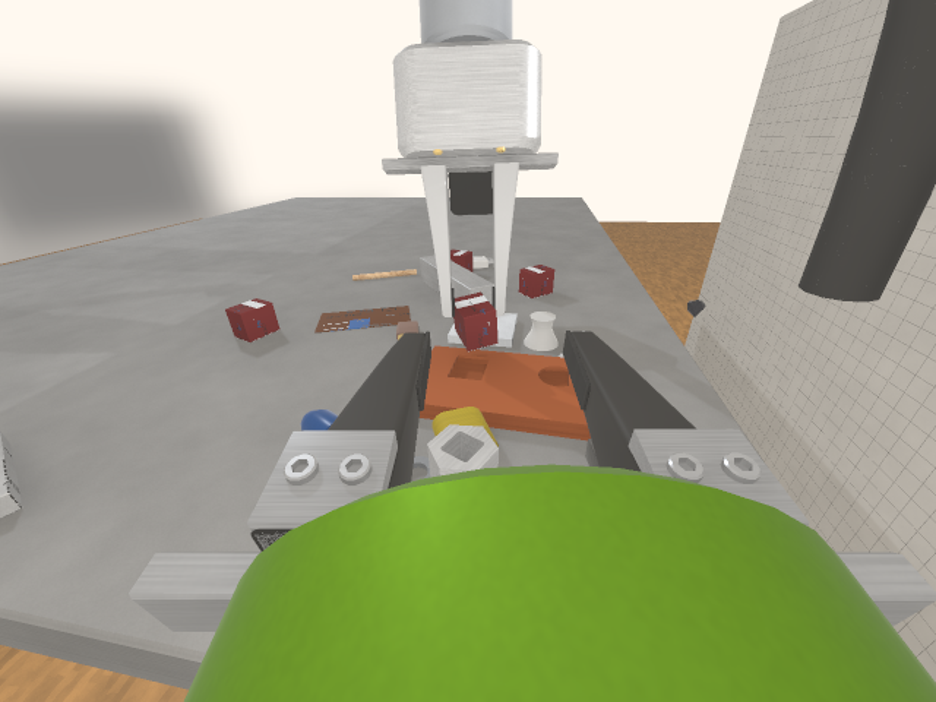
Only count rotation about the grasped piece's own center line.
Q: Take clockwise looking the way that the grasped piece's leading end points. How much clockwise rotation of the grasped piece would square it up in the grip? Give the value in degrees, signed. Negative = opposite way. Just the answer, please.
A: 19

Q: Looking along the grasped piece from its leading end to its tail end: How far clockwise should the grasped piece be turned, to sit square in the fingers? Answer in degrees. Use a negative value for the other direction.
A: -19

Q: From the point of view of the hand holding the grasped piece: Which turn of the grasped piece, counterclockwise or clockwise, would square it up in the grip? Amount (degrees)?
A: Clockwise, 19°

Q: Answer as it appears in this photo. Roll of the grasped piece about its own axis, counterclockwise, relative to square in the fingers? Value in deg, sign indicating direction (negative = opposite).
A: 19
